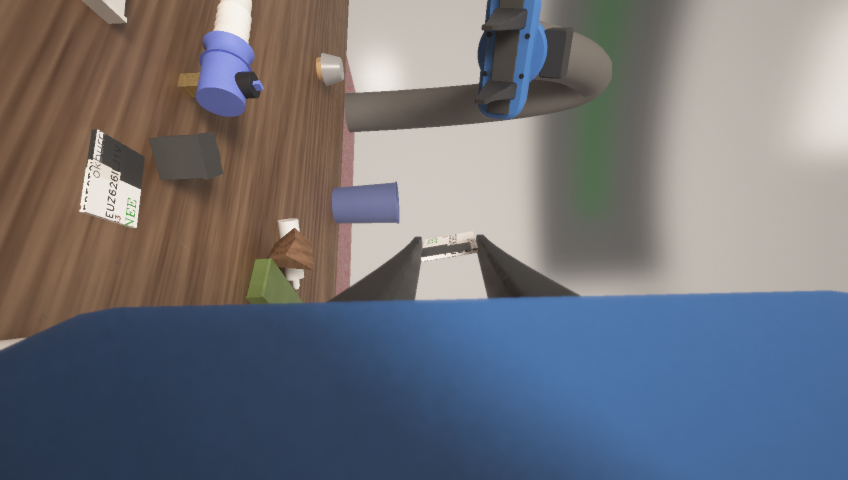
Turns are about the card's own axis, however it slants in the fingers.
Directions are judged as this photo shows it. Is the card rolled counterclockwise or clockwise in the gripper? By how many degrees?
counterclockwise, 7.9 degrees

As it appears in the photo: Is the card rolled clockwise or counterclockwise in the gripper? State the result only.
counterclockwise
